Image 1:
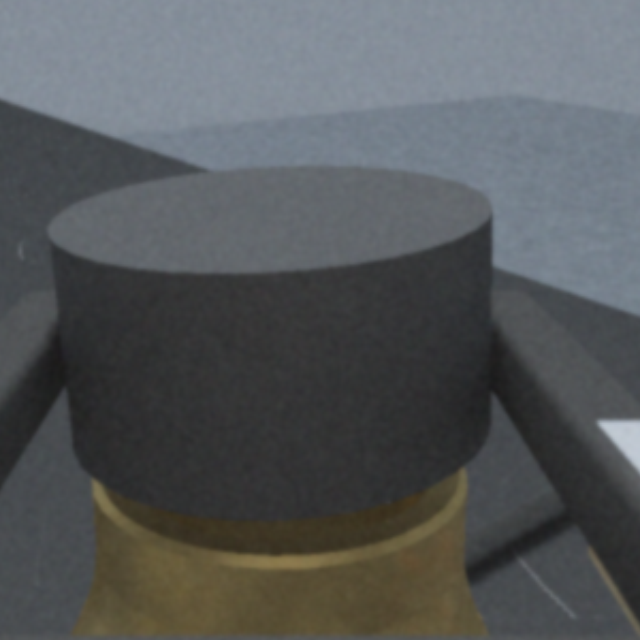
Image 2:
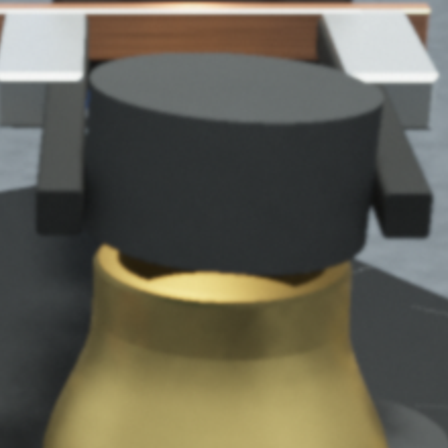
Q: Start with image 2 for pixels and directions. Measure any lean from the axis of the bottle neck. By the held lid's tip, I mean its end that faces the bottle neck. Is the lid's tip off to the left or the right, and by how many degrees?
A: The left, 3°
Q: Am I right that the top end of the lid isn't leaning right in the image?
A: No
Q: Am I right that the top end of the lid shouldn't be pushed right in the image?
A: Yes
